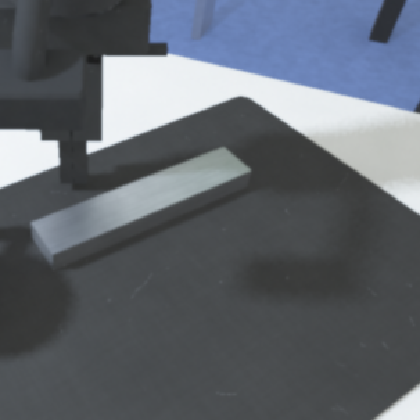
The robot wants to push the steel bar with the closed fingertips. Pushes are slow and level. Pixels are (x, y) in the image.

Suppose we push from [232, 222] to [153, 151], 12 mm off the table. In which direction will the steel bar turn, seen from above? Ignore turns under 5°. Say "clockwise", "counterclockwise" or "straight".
counterclockwise
